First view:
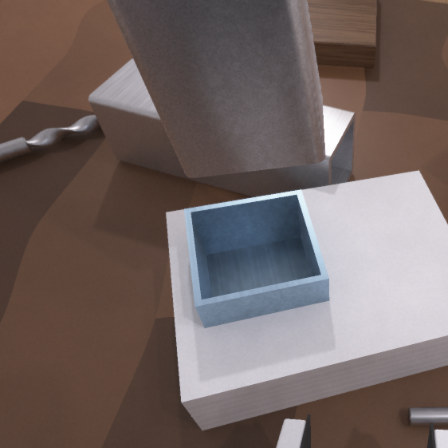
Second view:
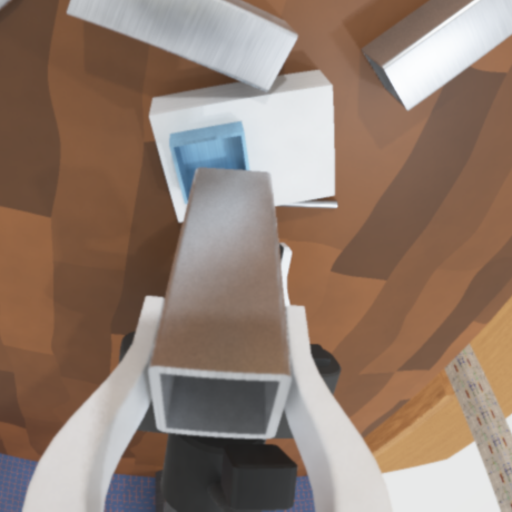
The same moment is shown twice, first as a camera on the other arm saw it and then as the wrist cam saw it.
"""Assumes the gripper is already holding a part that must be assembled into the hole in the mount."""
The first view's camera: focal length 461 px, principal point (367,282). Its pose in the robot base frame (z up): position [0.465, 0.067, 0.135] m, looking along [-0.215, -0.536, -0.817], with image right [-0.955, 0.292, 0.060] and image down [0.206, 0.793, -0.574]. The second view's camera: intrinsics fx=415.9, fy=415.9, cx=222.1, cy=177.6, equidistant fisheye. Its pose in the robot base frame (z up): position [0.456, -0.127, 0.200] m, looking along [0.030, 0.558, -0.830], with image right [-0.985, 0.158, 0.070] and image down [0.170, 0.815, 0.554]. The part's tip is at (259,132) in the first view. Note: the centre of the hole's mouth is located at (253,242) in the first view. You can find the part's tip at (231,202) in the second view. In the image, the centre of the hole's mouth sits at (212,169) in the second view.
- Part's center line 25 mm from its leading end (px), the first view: (226,13)
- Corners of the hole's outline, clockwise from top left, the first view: (190,212), (296,194), (321,274), (201,299)
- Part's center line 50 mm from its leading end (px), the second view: (226,285)
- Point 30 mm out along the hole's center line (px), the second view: (216,208)
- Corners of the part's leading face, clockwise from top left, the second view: (195,167), (272,171), (264,235), (194,230)
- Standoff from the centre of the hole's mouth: 32.9 mm
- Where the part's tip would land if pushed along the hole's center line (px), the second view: (225,160)
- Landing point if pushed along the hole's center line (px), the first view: (274,227)

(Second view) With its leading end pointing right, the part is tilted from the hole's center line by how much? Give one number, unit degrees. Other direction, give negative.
6

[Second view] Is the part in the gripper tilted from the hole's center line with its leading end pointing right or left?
Right

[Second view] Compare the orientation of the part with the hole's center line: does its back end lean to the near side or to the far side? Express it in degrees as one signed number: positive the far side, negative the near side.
-7

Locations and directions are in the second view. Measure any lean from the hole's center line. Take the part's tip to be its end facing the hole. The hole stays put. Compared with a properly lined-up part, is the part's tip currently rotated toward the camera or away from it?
The tip is rotated 7° away from the camera.

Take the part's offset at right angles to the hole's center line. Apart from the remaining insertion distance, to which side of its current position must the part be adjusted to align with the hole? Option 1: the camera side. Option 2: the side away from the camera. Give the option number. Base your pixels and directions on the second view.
2

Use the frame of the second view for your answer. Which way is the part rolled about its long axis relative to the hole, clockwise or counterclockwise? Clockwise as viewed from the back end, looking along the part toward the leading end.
Clockwise

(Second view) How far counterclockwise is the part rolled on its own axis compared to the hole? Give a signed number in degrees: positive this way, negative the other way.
-12

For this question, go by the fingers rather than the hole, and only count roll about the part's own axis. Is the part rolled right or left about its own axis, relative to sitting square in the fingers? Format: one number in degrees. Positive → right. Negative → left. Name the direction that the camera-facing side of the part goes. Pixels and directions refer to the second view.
0

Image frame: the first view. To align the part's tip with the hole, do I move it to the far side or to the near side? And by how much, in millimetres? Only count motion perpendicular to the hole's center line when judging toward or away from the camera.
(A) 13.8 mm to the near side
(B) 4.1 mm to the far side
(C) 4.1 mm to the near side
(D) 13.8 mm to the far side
C

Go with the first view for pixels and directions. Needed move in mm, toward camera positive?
4.1 mm

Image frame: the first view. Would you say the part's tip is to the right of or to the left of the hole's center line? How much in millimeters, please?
Right, 6.5 mm

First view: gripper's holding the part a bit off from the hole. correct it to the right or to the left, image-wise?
to the left
